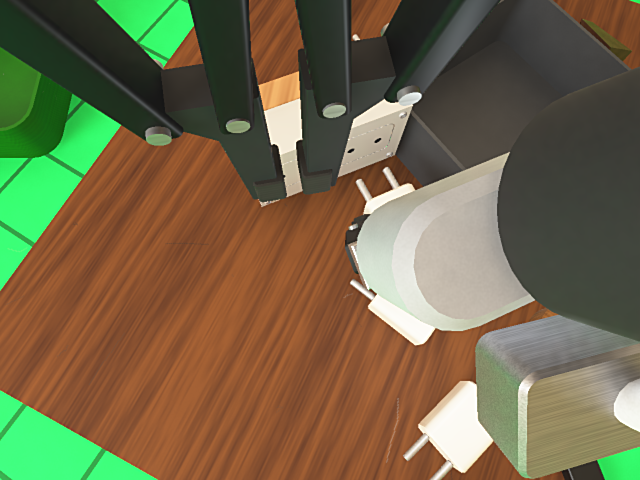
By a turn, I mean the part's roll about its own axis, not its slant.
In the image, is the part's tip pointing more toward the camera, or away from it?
away
